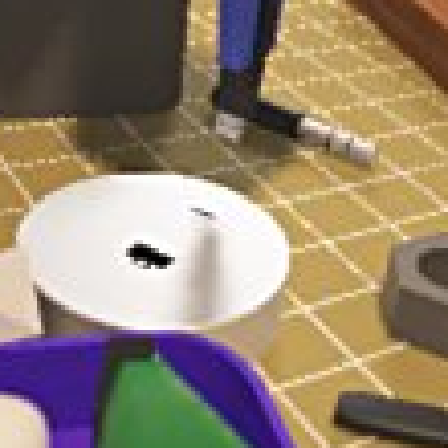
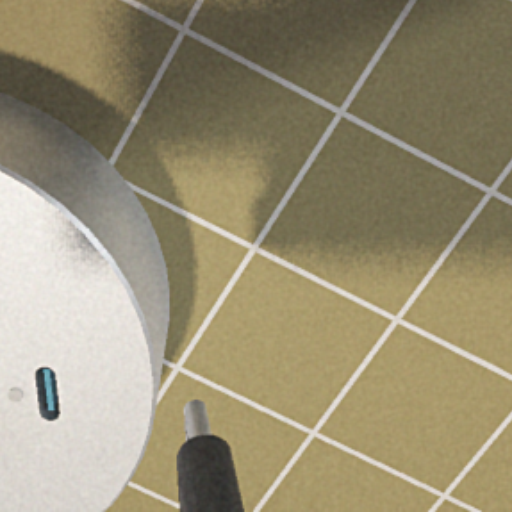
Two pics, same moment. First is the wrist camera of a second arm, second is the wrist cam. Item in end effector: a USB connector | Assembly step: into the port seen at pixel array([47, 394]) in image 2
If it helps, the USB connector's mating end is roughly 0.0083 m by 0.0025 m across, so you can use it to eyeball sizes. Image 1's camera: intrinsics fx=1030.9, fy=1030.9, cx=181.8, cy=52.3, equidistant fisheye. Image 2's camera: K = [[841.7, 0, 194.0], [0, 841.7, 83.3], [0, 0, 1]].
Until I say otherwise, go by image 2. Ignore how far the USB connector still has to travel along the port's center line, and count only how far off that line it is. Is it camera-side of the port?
Yes.

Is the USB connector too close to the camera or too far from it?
Too close

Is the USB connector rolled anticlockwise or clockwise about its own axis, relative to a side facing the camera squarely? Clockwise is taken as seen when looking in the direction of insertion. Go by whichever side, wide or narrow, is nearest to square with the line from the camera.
clockwise
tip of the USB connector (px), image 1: (226, 135)
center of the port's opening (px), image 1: (203, 212)
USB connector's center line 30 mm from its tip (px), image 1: (251, 34)
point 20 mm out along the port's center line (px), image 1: (210, 147)
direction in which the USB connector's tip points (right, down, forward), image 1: [-0.21, 0.94, 0.26]
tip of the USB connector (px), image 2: (195, 427)
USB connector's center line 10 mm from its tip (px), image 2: (208, 500)
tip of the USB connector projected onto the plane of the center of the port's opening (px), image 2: (201, 355)
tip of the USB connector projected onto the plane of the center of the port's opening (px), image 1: (221, 175)

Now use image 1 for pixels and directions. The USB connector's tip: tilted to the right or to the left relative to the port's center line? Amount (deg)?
left, 7 degrees
